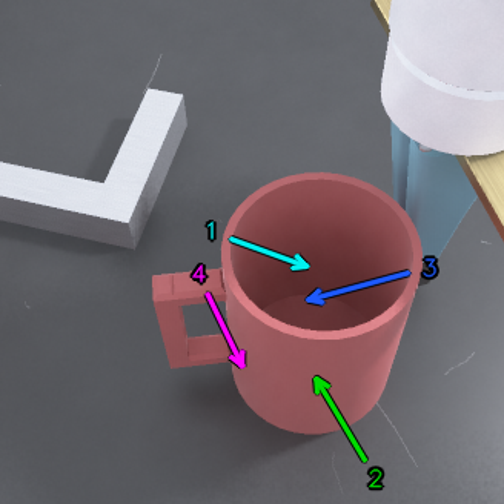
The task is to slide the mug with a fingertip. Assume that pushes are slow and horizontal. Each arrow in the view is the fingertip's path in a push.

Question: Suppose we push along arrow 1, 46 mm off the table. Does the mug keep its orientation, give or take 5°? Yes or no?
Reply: No
